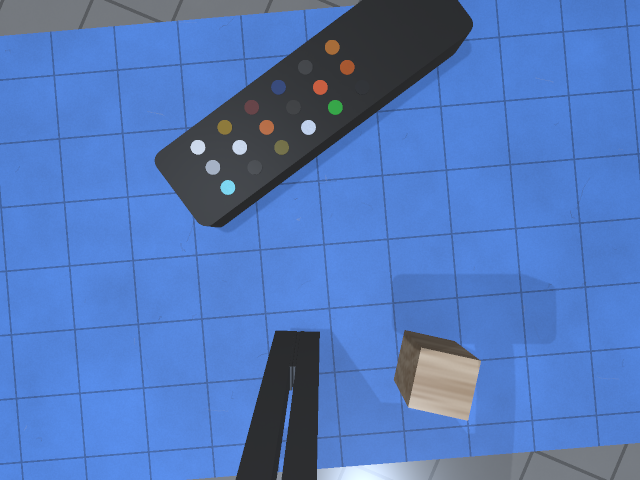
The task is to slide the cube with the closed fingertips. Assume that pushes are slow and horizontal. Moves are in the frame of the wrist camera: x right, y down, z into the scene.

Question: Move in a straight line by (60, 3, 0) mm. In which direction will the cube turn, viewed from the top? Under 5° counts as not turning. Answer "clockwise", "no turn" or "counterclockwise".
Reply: clockwise

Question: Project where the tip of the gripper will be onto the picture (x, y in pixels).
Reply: (421, 348)

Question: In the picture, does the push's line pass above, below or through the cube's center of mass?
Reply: Above it
